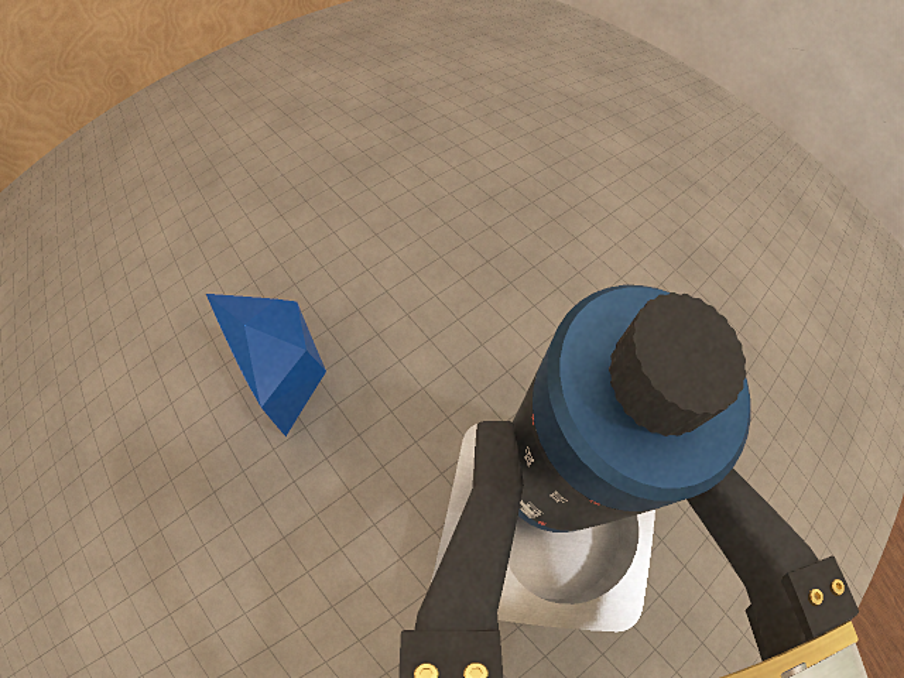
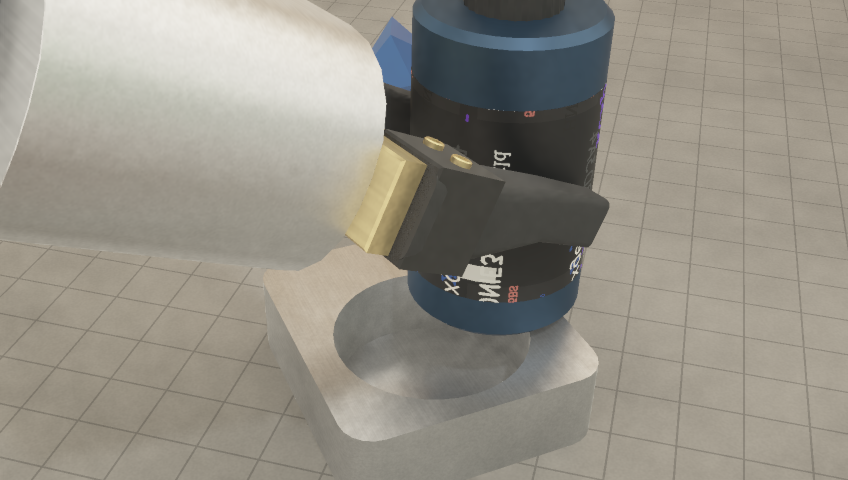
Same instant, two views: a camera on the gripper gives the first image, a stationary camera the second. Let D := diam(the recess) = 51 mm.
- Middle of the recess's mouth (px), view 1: (573, 533)
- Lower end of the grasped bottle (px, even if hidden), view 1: (560, 468)
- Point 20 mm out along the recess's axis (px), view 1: (592, 529)
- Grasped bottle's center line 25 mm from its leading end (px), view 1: (581, 451)
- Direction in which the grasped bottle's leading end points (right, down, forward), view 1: [0.00, 0.46, 0.89]
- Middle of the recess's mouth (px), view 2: (431, 331)
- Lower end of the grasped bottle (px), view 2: (492, 286)
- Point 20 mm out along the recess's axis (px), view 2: (433, 268)
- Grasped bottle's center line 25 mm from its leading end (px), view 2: (498, 208)
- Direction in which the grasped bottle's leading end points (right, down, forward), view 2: [-0.02, 0.83, 0.56]
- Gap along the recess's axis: 2.1 mm
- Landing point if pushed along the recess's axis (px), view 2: (491, 292)
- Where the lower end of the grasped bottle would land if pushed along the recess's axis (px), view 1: (558, 469)

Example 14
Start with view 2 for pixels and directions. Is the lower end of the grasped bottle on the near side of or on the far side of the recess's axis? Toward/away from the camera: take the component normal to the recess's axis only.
Far side

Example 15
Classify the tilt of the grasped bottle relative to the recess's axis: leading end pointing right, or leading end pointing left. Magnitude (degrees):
0°

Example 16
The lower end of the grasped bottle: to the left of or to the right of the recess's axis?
Right
